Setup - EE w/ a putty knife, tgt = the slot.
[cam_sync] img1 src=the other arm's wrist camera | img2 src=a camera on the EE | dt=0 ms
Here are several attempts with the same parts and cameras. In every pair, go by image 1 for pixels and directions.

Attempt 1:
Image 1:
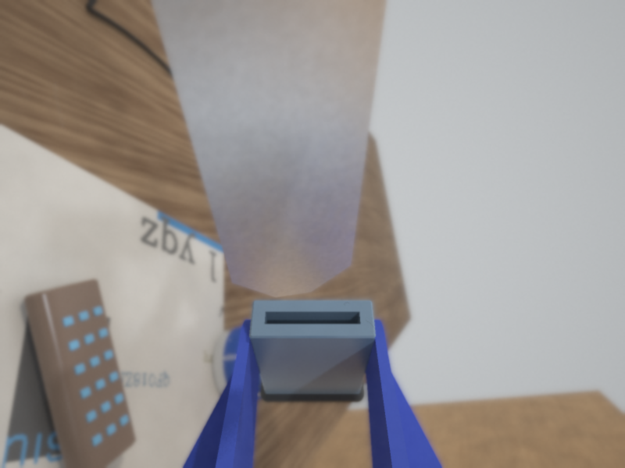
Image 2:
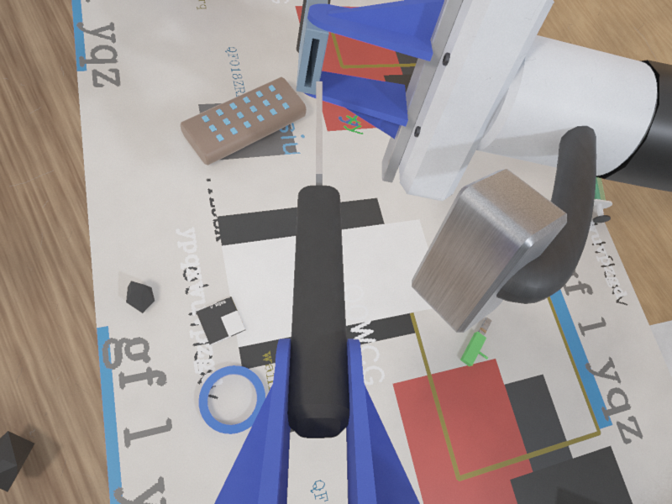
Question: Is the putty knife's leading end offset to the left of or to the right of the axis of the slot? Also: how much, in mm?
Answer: Left, 3.7 mm
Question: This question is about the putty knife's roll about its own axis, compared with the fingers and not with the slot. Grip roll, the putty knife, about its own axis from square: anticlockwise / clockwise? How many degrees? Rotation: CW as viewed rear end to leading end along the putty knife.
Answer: 0°
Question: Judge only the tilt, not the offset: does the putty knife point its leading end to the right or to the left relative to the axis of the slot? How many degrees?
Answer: 0°

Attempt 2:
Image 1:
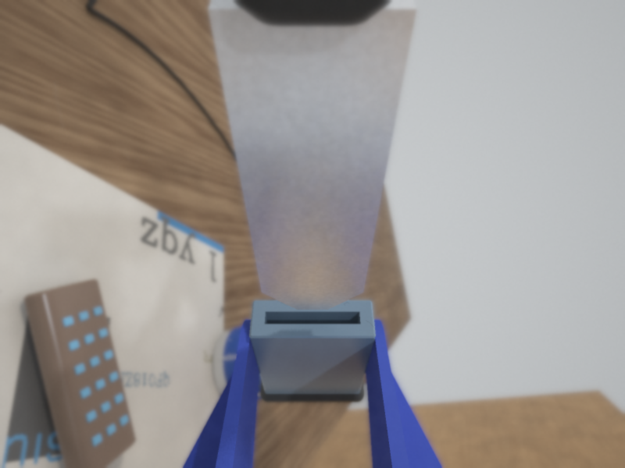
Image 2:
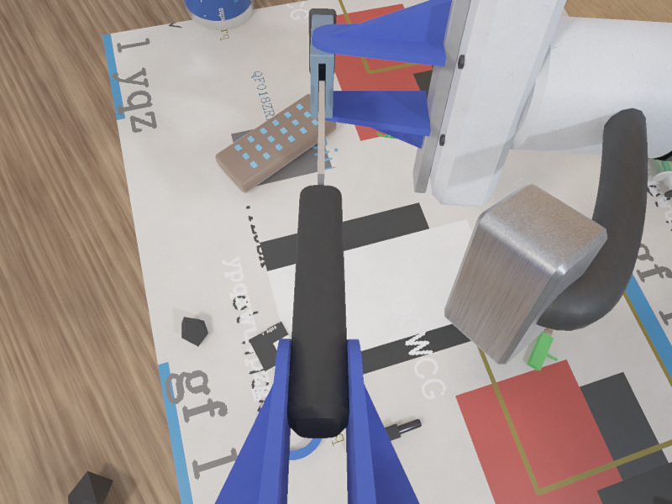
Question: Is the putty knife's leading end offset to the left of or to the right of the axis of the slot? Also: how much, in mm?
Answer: 0.0 mm
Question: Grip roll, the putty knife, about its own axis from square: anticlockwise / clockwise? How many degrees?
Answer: 0°
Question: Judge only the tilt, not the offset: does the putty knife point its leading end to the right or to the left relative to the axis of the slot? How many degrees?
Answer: 0°

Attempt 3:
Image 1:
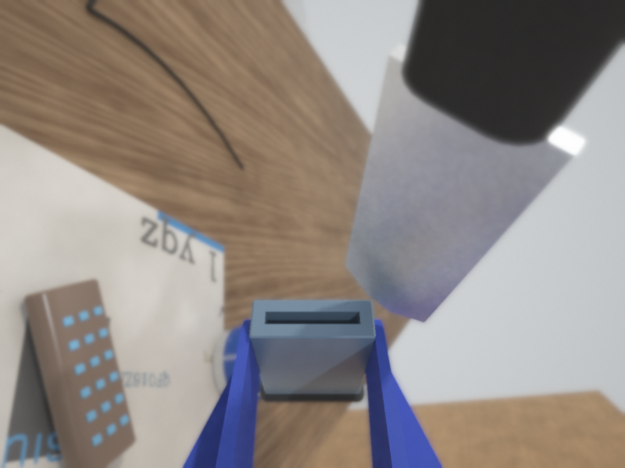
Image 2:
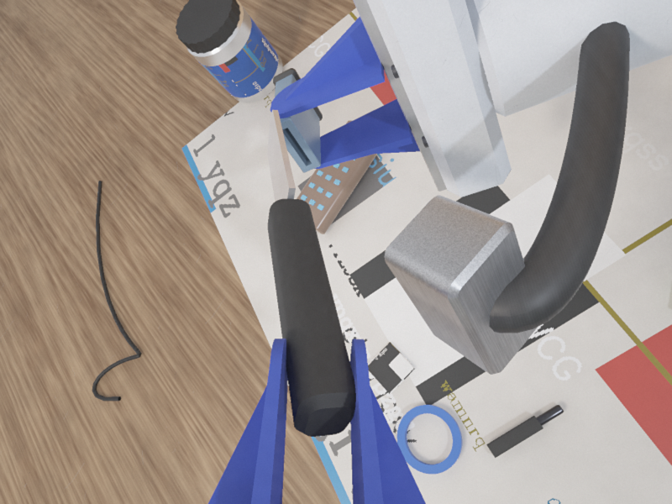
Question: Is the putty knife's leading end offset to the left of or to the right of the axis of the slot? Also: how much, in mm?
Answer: Right, 14.5 mm
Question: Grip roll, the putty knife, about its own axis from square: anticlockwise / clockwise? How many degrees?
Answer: Clockwise, 10°
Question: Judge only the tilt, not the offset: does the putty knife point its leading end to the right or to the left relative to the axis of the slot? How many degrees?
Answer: Left, 3°

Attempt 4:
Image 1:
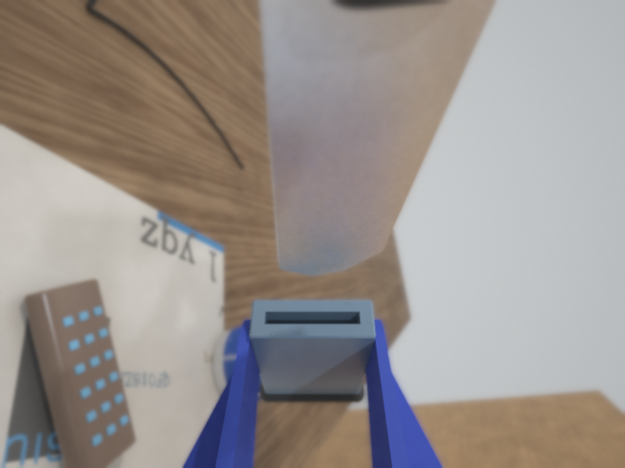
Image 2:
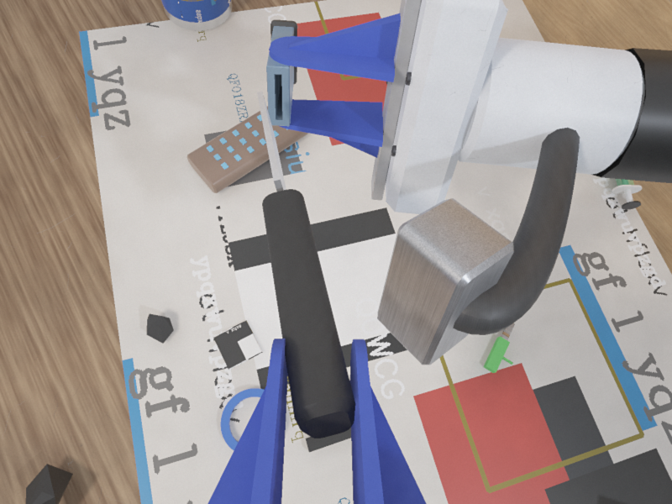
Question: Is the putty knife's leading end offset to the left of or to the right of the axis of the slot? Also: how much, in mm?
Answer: Right, 3.0 mm
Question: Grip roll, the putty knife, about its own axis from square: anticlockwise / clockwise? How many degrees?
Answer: Anticlockwise, 10°
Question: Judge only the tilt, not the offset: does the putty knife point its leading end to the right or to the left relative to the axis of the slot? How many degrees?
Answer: Left, 3°

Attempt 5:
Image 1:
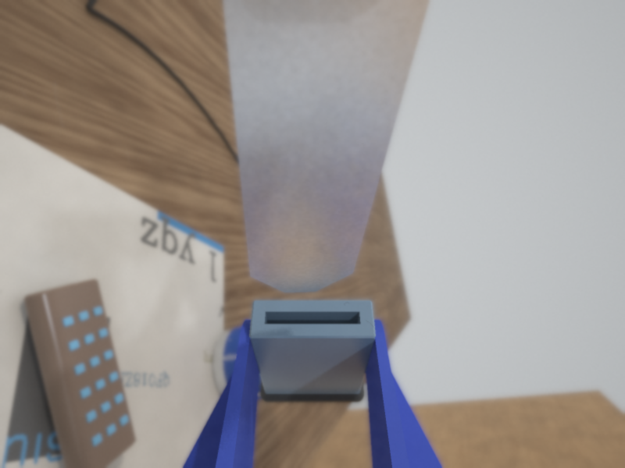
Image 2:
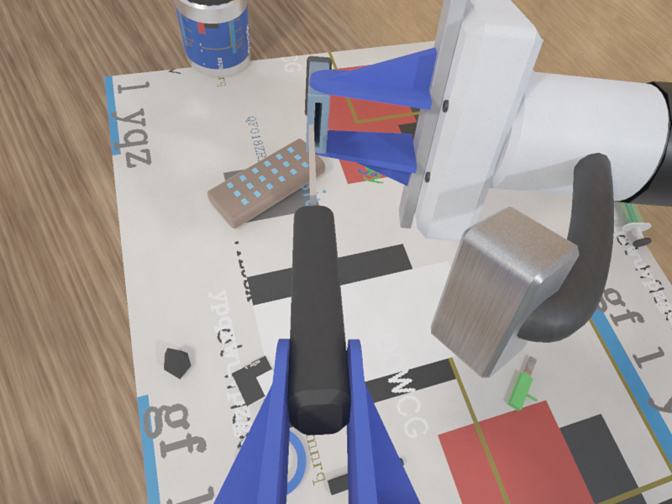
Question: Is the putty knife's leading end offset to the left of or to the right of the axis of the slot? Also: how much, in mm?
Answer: Left, 2.5 mm
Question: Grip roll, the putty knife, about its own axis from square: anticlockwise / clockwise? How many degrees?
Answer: Anticlockwise, 2°
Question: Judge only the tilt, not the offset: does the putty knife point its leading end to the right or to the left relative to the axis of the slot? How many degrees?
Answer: Left, 4°

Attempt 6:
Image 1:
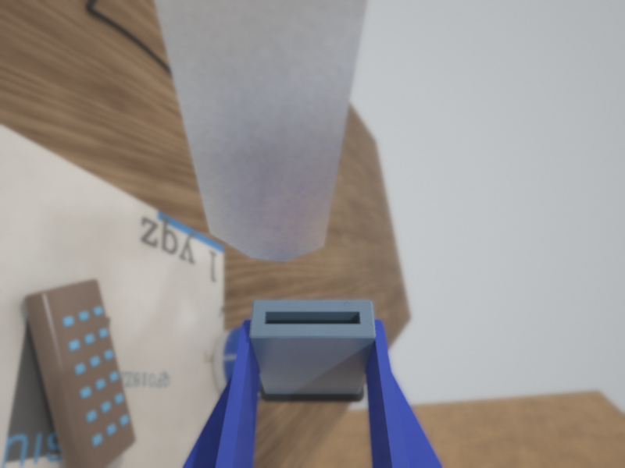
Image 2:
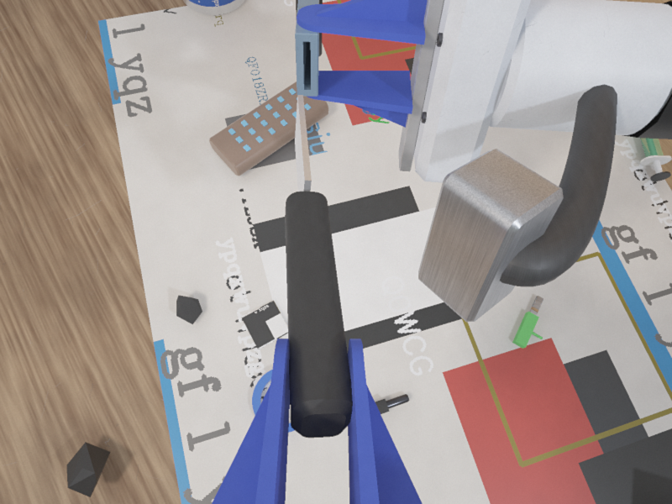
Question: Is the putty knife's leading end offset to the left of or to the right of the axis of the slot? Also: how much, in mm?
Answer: Left, 8.1 mm
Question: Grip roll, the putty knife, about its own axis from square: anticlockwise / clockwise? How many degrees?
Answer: Clockwise, 5°
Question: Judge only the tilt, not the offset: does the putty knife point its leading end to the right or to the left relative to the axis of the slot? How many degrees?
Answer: Left, 4°
